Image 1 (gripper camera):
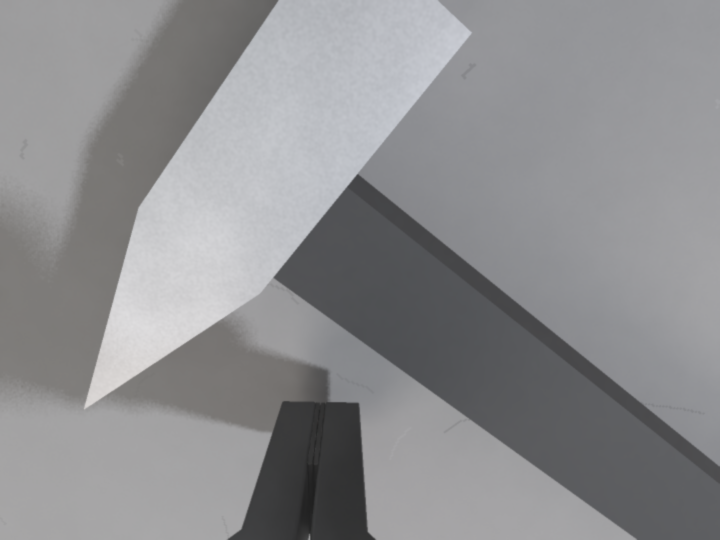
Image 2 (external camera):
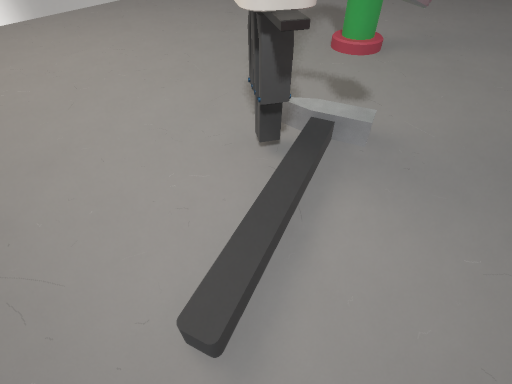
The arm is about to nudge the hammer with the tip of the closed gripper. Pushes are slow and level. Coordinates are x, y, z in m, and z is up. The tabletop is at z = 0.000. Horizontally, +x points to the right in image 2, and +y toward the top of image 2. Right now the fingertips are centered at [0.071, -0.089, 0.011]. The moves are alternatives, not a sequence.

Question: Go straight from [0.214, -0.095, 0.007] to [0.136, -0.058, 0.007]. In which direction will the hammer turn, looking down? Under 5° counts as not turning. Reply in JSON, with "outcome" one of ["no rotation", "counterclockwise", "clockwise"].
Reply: {"outcome": "counterclockwise"}

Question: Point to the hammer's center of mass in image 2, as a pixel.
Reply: [324, 127]

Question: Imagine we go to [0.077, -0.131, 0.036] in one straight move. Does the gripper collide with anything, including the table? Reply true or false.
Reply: false

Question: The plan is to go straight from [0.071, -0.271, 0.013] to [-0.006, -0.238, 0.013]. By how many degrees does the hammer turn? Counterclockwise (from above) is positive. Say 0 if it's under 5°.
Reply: -21

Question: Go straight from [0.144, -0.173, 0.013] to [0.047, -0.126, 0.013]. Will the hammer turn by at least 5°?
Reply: Yes

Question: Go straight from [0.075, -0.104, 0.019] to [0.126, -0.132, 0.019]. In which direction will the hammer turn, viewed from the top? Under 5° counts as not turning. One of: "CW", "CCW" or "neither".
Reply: CCW

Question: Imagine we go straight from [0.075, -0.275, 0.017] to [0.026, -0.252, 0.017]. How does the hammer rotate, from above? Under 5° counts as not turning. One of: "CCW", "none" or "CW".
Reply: CW

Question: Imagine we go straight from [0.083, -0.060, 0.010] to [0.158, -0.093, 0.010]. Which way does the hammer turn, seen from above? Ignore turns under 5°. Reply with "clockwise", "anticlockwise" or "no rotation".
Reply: anticlockwise

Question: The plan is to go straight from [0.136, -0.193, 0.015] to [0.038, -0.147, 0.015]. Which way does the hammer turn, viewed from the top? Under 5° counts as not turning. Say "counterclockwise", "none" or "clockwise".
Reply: clockwise

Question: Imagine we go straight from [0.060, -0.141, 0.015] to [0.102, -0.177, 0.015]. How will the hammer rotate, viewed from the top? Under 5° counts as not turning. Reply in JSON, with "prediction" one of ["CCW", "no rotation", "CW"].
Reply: {"prediction": "CCW"}
